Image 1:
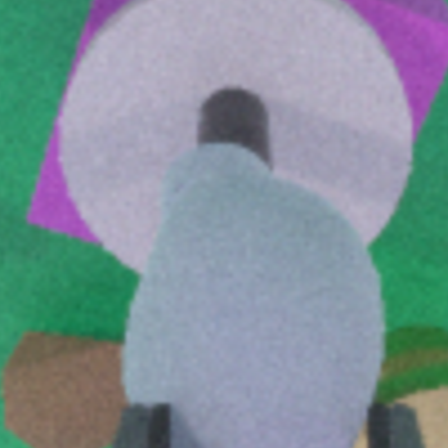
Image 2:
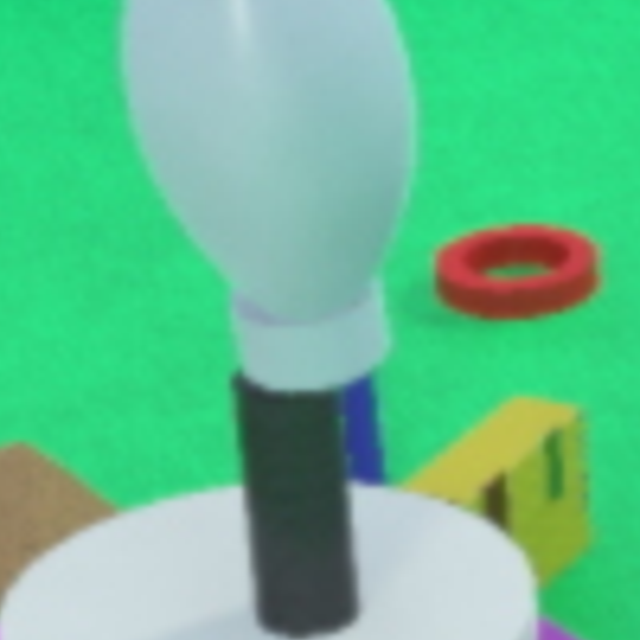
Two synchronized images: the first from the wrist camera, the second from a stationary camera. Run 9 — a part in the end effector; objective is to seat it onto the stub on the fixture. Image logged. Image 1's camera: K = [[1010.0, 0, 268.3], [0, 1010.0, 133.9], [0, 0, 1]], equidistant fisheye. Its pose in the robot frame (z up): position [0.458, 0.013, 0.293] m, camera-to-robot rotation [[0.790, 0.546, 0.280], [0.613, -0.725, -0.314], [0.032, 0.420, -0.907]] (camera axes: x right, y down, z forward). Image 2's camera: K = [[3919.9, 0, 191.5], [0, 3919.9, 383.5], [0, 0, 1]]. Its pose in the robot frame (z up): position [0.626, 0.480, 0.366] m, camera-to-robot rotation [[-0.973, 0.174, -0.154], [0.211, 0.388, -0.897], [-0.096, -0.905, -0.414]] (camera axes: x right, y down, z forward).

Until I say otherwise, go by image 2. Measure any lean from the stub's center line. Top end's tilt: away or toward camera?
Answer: toward

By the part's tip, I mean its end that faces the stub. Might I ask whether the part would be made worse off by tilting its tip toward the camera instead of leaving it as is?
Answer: No

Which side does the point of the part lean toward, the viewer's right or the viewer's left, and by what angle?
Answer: The viewer's right, 4.4°

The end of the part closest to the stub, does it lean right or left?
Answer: It leans right.

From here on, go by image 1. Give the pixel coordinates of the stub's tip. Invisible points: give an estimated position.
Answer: (233, 203)

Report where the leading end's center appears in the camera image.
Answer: (217, 195)

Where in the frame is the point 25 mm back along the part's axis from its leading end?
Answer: (232, 260)

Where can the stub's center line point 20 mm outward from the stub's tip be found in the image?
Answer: (233, 254)

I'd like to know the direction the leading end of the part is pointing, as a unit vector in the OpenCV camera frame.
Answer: [-0.15, -0.41, 0.90]

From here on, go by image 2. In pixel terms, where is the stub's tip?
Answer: (285, 376)

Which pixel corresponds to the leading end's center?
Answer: (315, 353)

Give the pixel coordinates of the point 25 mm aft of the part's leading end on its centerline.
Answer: (290, 213)

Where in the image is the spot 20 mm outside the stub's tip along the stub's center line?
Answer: (274, 259)

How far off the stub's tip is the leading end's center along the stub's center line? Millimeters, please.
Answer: 3.5 mm

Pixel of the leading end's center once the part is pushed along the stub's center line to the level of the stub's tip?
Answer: (317, 373)

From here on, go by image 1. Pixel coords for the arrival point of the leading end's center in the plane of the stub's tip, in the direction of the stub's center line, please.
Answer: (217, 186)

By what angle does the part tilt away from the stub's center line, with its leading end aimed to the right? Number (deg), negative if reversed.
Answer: -6.9

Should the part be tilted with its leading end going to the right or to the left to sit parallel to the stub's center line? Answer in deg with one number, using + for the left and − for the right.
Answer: -6.9
